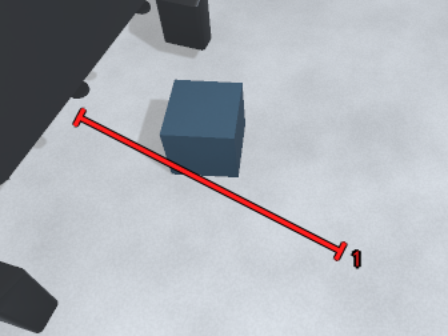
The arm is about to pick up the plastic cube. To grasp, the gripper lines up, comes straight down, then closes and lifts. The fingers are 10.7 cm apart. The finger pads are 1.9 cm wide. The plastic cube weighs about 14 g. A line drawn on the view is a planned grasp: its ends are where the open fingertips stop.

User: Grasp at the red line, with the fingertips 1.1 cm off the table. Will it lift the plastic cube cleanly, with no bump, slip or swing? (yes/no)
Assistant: no
